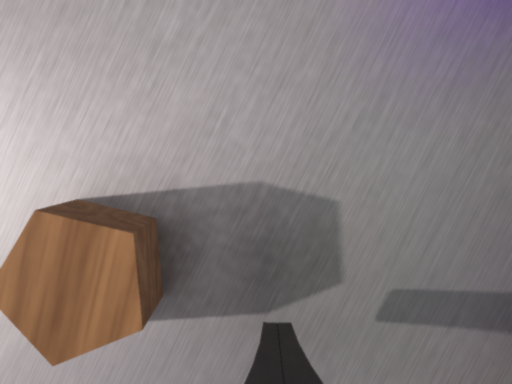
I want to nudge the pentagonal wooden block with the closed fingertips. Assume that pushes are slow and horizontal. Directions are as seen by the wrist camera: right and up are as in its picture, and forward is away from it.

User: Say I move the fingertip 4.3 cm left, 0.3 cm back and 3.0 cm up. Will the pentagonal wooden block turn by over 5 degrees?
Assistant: Yes.
